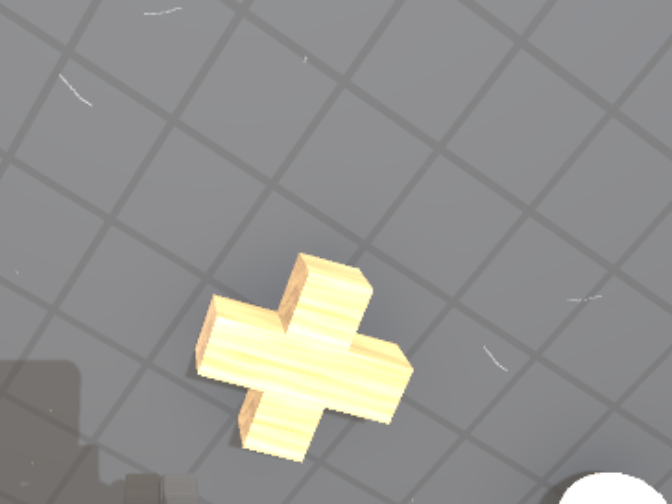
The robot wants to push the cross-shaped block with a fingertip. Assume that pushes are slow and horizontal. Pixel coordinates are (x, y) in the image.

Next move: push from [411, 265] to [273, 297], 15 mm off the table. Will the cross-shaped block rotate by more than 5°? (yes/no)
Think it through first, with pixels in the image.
In the image, it goes mostly left.
The center of mass is at [300, 358]. Projected to the push's height, it's at [301, 362].
The push's line passes above the center of mass.
Pushing left, above the center of mass, turns it counterclockwise.
Answer: yes
